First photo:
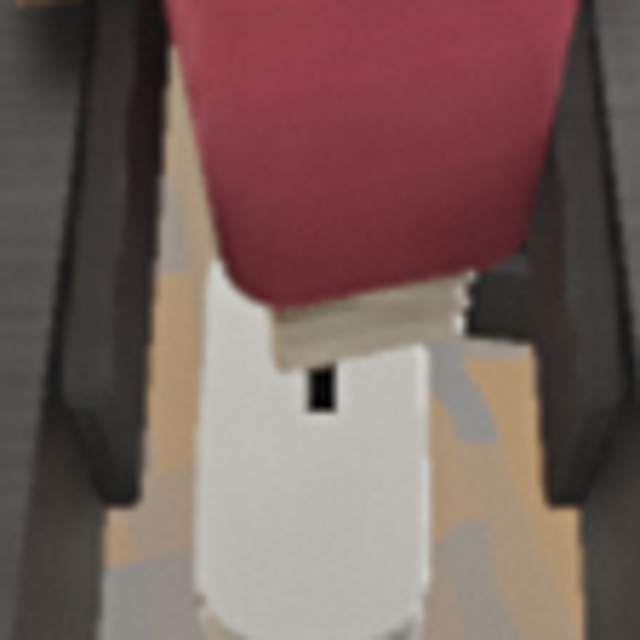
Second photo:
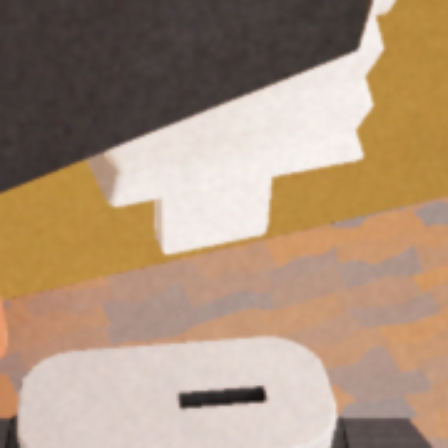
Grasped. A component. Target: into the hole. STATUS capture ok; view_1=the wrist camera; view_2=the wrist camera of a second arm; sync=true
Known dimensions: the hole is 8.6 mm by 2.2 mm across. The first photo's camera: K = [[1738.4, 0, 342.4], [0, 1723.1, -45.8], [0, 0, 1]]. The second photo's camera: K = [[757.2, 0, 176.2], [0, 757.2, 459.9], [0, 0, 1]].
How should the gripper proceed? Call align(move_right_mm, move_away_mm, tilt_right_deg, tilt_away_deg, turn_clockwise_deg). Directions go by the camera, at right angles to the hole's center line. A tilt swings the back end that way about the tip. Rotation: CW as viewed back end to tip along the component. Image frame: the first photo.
align(-1.1, 1.8, 0, 0, 13)
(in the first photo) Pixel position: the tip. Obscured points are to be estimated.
(336, 267)
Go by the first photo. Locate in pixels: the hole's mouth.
(321, 355)
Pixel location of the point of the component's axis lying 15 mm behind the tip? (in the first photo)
(336, 152)
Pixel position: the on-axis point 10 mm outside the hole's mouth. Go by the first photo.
(320, 299)
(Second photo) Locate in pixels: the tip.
(211, 237)
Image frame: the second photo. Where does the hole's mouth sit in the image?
(222, 397)
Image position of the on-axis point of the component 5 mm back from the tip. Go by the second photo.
(212, 177)
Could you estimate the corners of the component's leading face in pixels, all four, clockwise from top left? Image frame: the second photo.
(157, 240), (254, 220), (263, 234), (165, 254)
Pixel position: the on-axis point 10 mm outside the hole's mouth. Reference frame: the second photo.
(226, 317)
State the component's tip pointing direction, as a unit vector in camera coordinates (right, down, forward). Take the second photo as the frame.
[0.01, 0.63, 0.78]
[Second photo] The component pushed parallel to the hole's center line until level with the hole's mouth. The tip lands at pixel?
(205, 407)
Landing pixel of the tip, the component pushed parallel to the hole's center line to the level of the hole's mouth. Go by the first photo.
(337, 379)
